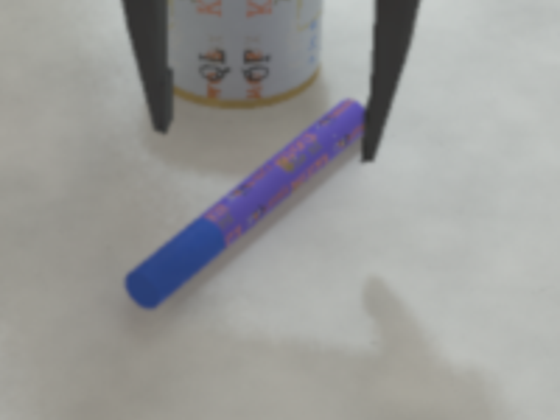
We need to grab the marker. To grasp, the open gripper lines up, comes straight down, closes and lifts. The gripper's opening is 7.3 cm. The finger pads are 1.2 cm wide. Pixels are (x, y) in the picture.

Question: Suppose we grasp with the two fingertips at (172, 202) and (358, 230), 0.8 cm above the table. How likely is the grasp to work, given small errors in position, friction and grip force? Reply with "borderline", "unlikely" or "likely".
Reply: borderline
